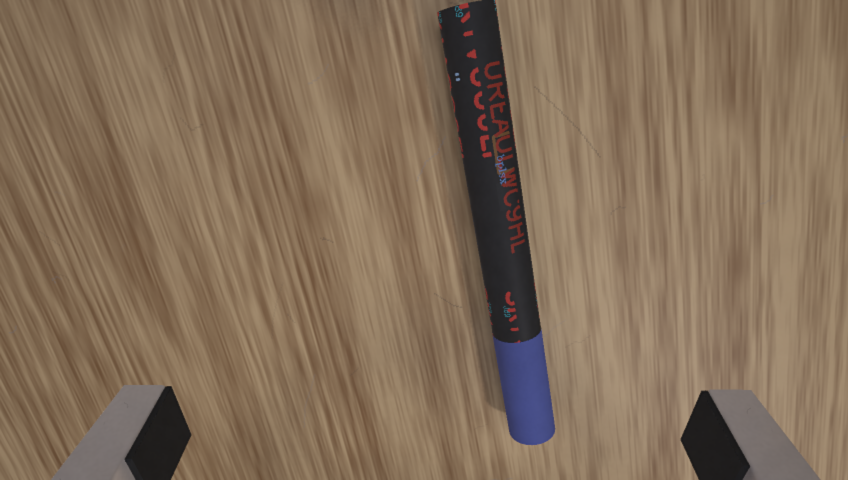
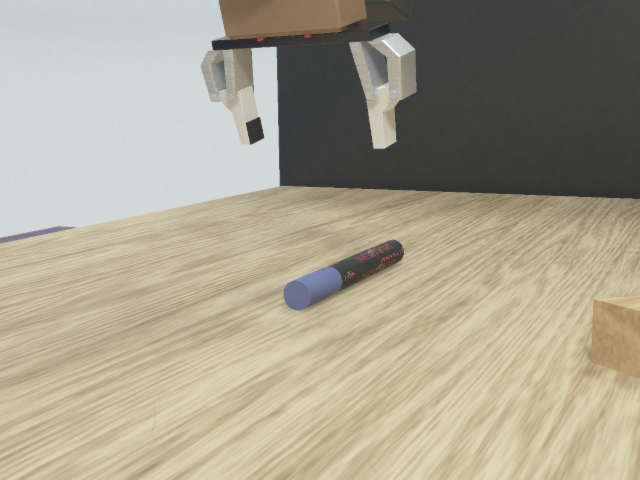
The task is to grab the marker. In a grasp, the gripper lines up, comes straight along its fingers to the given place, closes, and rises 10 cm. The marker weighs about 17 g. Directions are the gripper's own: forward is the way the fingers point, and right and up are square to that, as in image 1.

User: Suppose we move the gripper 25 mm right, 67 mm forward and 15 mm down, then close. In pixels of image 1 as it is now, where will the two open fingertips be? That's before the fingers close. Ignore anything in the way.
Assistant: [370, 261] and [667, 262]

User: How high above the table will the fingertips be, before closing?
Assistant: 16 mm

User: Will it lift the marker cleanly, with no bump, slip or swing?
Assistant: No.
